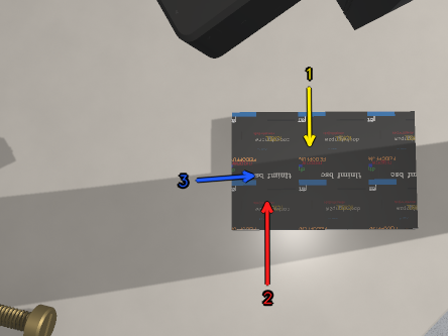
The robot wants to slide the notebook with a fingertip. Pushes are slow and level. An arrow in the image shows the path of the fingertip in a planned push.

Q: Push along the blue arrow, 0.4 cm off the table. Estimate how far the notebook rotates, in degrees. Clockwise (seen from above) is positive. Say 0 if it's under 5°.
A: 0
